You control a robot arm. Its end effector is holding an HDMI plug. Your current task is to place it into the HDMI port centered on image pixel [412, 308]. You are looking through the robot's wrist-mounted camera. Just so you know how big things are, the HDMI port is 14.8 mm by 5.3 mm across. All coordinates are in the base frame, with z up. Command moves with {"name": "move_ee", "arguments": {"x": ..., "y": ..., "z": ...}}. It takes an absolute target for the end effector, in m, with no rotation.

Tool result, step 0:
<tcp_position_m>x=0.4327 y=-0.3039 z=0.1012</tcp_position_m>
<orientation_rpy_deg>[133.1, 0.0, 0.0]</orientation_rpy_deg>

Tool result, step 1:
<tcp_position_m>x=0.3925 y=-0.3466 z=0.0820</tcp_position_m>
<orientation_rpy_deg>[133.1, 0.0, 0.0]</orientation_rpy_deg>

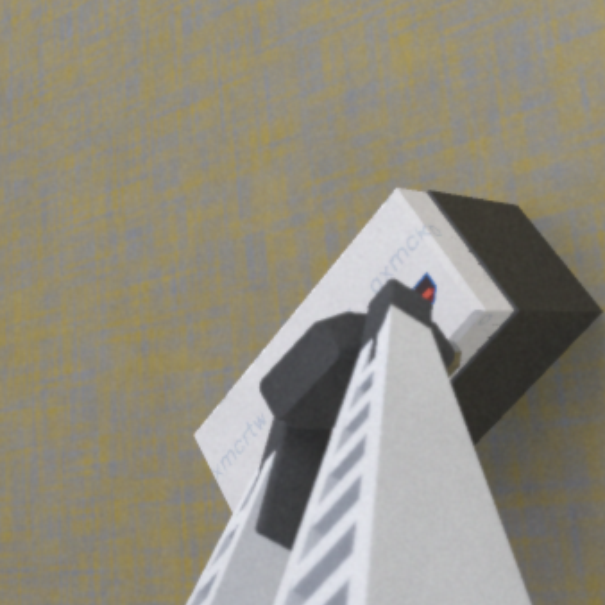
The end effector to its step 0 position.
{"name": "move_ee", "arguments": {"x": 0.4327, "y": -0.3039, "z": 0.1012}}
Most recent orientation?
[133.1, 0.0, 0.0]
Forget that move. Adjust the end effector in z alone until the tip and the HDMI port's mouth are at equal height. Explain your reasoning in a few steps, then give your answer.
Now at x=0.3925 y=-0.3466 z=0.0820
Move by x=0.0000 y=0.0000 z=-0.0071
x: 0.3925 + 0.0000 = 0.3925
y: -0.3466 + 0.0000 = -0.3466
z: 0.0820 - 0.0071 = 0.0749
=> {"name": "move_ee", "arguments": {"x": 0.3925, "y": -0.3466, "z": 0.0749}}
